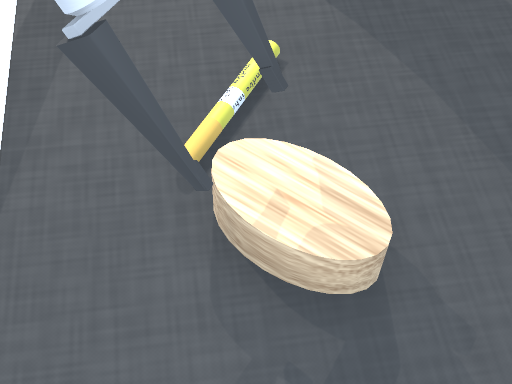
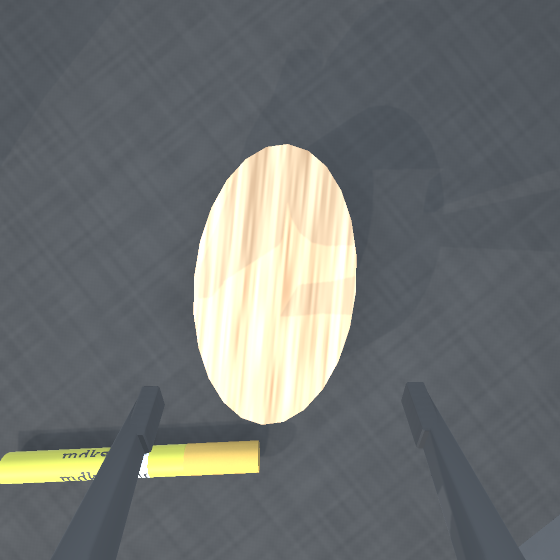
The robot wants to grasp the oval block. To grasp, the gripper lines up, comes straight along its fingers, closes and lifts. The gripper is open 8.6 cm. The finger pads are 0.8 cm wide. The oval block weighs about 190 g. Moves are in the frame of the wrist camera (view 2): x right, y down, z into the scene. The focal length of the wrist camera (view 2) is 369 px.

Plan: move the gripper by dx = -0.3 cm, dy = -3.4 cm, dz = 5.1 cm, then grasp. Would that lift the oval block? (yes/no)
yes
